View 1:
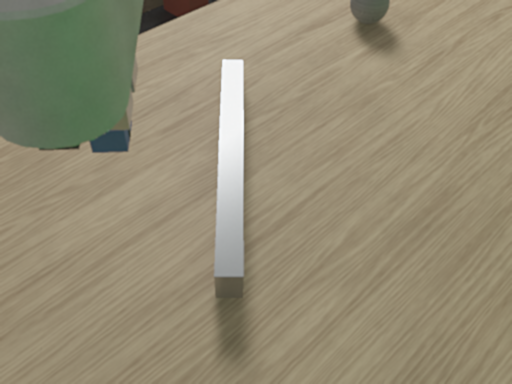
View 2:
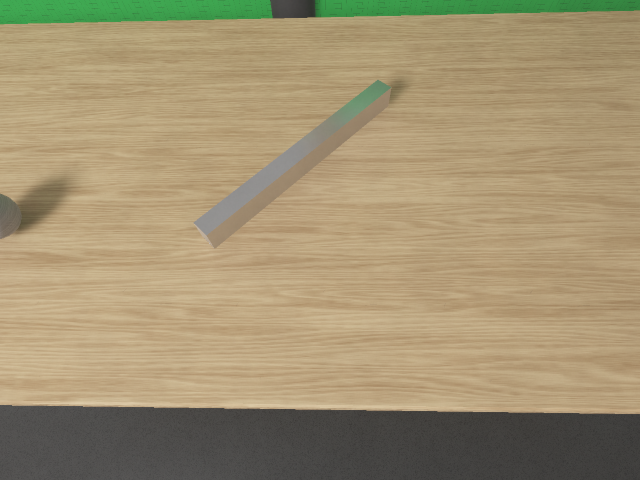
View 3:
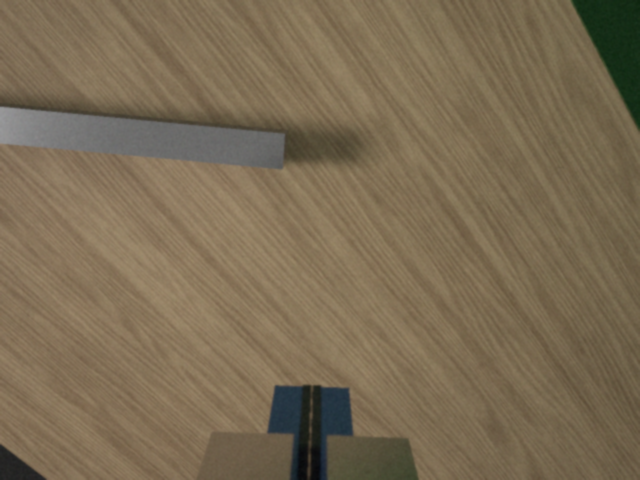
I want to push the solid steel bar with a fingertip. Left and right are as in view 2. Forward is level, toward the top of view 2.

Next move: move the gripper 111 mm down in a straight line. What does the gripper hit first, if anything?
Nothing
